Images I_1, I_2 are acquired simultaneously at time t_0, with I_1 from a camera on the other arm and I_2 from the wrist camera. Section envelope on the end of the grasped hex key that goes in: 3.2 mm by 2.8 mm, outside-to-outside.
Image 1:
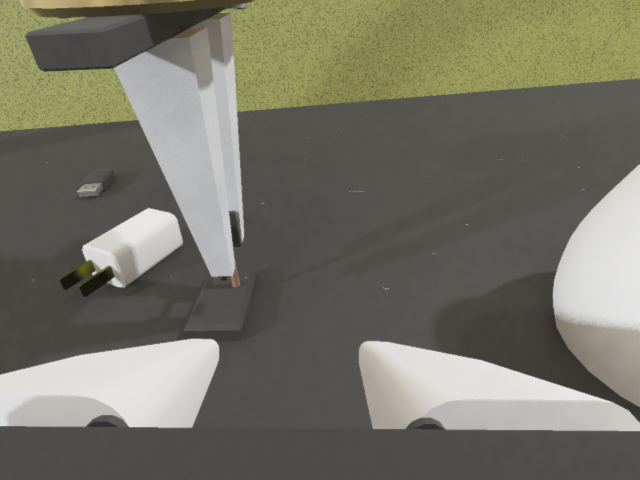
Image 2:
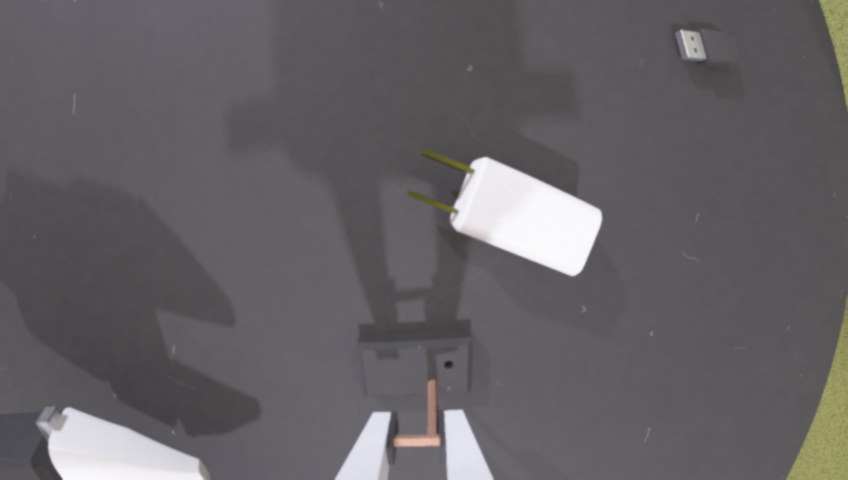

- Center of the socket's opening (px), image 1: (224, 278)
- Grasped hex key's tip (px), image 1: (236, 285)
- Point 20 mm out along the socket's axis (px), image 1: (216, 240)
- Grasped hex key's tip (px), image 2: (432, 382)
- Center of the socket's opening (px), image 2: (448, 364)
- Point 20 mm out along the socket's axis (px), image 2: (456, 397)
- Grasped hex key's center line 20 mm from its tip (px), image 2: (433, 417)
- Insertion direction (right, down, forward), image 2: [-0.04, -0.16, 0.99]
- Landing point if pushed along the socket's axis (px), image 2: (432, 382)
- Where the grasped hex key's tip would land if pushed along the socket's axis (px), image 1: (236, 285)

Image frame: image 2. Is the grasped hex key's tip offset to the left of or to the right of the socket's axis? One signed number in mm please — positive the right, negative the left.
-6.5

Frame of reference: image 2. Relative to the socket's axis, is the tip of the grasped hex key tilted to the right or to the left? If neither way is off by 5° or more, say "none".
none

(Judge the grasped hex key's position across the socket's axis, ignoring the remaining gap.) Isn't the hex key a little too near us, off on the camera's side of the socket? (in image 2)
No

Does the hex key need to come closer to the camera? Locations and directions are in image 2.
Yes.

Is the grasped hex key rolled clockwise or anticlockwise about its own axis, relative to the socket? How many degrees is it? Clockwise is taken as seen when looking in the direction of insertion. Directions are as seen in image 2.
Unclear from this view: somewhere between 11° clockwise and 19° anticlockwise. A closer look or another angle would help.

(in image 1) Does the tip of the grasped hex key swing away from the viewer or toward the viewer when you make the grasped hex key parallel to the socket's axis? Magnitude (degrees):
3° toward
